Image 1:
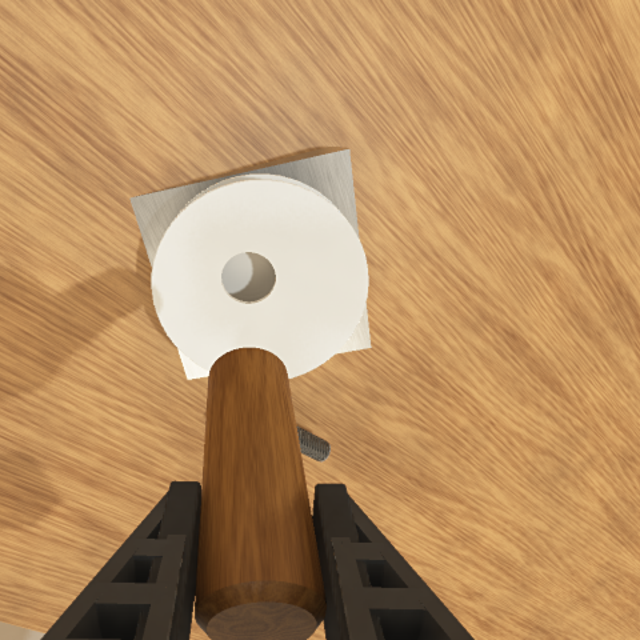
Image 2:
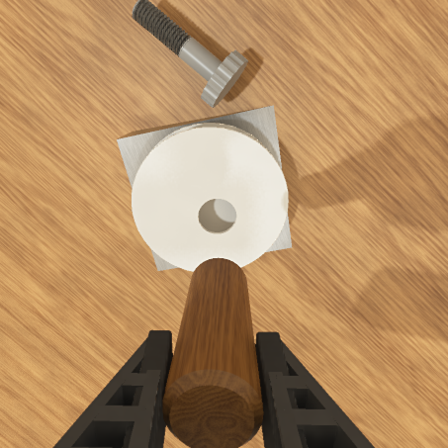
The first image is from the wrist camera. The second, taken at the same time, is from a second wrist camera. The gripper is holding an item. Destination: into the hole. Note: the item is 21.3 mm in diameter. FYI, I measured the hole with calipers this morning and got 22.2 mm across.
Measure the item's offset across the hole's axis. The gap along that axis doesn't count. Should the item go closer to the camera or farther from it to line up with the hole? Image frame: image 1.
Closer

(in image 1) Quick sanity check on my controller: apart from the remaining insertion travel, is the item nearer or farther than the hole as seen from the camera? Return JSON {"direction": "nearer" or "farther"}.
{"direction": "farther"}

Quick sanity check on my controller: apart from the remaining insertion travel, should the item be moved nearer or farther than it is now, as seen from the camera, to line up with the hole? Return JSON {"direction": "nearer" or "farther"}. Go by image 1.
{"direction": "nearer"}

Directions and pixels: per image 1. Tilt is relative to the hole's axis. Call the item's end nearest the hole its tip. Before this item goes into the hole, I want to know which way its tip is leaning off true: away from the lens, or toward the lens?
Toward the lens

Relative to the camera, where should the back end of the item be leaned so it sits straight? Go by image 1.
Toward the camera

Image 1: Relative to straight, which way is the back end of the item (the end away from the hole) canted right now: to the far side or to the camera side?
Far side

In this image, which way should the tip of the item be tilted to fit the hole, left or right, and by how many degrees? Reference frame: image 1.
Right, 2.9 degrees

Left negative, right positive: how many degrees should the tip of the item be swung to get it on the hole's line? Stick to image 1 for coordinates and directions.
2.9°

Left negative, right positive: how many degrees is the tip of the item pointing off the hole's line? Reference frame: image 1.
-2.9°
